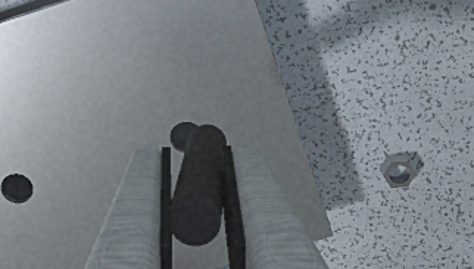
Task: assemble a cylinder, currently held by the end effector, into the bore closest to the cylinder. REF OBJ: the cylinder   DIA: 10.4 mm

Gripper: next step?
Tilt the cylinder's tail end 3.7° to the right and 10.4° away from the viewer, pivoting on its tip. Shift the cylinder 5.9 mm to the left and 14.1 mm away from the viewer. Then push it straight in.
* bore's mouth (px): (186, 137)
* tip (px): (207, 143)
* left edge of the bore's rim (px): (169, 137)
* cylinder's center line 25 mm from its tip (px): (202, 174)
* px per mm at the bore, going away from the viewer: 2.9
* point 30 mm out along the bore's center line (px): (185, 186)
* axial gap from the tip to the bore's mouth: 32.4 mm
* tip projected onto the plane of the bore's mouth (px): (205, 95)
